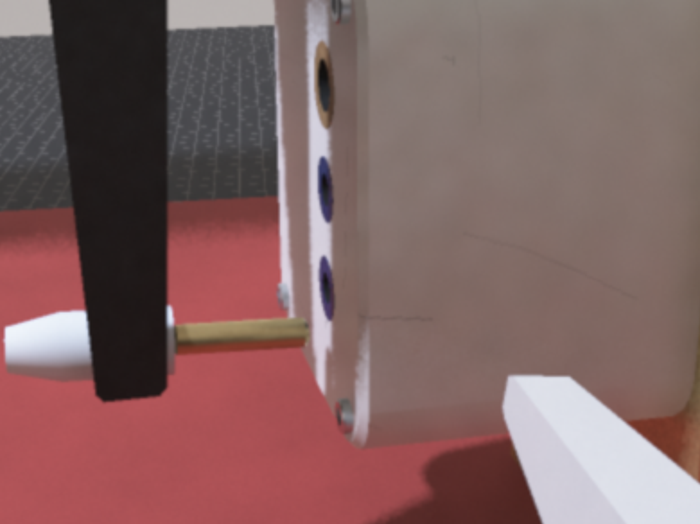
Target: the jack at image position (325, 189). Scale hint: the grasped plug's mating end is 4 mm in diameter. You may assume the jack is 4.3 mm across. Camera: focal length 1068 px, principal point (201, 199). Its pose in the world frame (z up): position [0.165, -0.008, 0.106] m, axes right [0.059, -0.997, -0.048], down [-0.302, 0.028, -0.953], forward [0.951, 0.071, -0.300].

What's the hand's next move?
Move the grasped plug 18.3 mm toward the top of the picture and 5.7 mm to the near side. Then slide it straight in.

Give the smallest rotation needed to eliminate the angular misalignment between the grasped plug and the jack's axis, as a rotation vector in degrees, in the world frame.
[-2, 0, 0]

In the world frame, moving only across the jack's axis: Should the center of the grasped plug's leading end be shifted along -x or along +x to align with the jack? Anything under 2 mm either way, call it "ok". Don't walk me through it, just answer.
ok

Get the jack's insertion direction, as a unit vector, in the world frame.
[0.18, -0.98, 0.00]

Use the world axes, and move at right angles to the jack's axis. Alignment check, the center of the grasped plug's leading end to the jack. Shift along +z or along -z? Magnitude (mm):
19.1 mm +z
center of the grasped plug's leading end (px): (307, 332)
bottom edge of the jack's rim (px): (326, 206)
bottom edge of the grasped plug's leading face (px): (307, 342)
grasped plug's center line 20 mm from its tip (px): (156, 341)
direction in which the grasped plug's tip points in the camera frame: [0.99, -0.05, 0.11]
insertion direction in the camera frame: [0.99, -0.08, 0.10]
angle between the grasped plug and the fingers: 88°

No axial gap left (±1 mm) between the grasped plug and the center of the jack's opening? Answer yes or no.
no
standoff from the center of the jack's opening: 3.0 mm
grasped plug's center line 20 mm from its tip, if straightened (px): (156, 346)
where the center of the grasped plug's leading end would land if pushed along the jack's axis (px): (329, 329)
